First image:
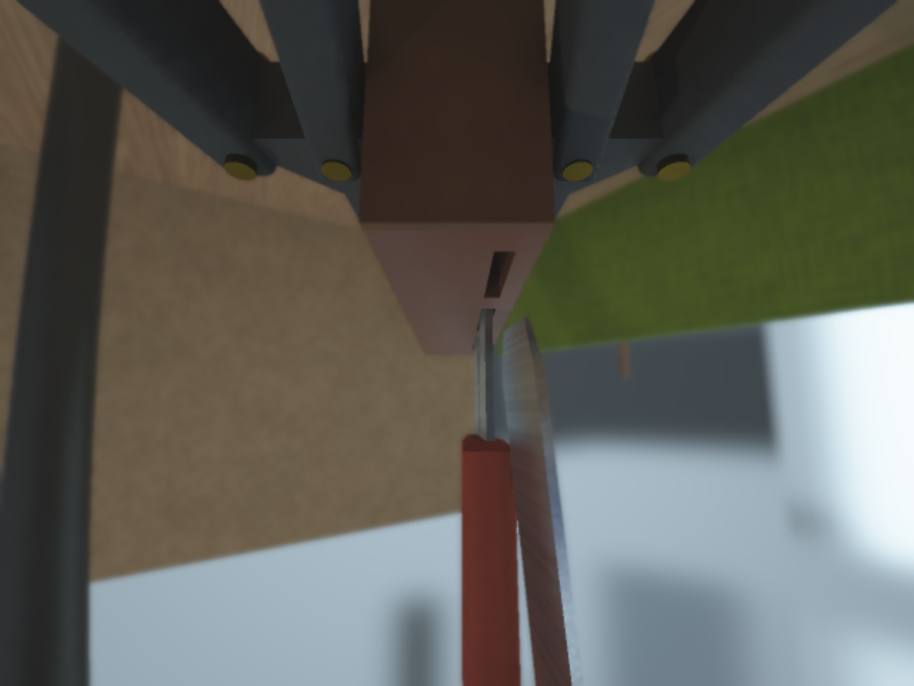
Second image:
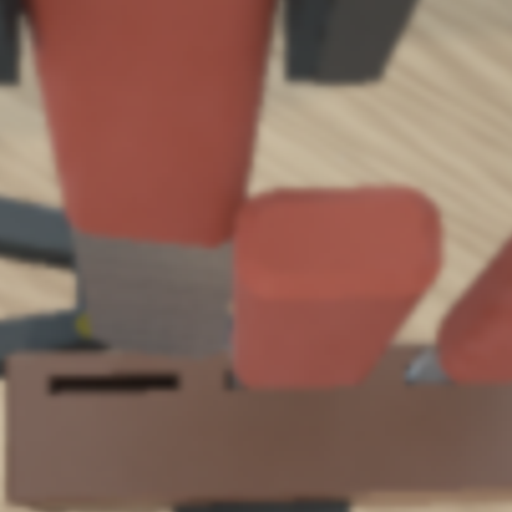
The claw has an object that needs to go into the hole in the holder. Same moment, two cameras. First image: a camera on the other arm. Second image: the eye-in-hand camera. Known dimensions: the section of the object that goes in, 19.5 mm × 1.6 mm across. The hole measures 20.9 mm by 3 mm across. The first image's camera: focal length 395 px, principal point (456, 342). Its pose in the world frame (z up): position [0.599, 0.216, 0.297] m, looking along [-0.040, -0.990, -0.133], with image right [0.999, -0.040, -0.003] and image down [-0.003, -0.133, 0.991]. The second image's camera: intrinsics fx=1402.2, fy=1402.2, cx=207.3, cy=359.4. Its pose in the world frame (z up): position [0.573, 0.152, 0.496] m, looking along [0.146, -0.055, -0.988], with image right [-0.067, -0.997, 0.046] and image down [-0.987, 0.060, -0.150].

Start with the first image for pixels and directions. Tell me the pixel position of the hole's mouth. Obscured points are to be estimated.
(497, 278)
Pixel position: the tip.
(514, 325)
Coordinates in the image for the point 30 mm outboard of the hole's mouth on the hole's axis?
(501, 472)
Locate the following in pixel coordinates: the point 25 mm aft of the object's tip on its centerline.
(531, 471)
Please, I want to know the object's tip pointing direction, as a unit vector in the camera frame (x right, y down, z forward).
[-0.09, -0.98, 0.15]
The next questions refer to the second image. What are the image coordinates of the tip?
(158, 352)
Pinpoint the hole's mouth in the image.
(114, 383)
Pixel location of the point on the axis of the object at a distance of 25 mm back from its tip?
(157, 307)
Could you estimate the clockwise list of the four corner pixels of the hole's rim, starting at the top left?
(47, 375), (180, 371), (180, 390), (47, 394)
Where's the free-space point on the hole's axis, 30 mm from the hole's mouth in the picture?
(96, 353)
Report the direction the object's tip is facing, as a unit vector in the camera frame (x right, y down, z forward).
[-0.03, 0.24, 0.97]
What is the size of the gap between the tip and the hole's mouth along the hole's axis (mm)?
6
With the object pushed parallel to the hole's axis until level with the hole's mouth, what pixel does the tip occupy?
(160, 358)
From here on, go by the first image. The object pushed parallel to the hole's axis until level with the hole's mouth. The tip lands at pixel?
(513, 292)
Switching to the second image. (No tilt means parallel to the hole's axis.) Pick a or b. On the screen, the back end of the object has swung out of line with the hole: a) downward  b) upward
b
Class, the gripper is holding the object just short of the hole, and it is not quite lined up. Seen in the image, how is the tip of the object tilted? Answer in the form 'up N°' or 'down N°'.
down 5.3°
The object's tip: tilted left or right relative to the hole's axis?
left
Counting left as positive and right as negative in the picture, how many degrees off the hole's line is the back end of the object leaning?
-2.4°
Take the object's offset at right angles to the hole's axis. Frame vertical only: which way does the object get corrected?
Toward the bottom
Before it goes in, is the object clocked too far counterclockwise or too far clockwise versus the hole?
clockwise
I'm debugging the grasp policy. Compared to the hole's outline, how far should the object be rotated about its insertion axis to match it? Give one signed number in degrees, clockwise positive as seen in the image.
-7.6°
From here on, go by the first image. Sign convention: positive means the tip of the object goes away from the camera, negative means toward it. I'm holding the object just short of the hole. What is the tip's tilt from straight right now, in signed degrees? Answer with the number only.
-3.2
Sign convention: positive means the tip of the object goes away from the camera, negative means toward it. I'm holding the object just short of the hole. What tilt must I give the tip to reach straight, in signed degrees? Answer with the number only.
3.2
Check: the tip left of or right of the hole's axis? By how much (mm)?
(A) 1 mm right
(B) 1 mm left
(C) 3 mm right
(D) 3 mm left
C
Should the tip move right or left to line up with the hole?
left
